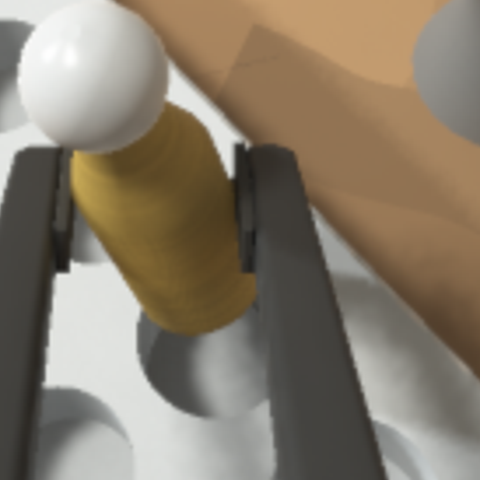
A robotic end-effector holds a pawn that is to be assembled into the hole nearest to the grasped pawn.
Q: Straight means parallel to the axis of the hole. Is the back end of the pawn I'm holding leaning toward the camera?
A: No.
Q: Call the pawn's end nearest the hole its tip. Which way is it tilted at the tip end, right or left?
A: right
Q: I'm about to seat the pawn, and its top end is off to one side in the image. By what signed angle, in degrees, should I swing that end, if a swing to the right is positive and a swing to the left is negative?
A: 9°
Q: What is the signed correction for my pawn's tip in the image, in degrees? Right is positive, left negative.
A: -9°
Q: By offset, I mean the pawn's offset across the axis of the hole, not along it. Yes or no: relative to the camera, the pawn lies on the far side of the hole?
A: Yes
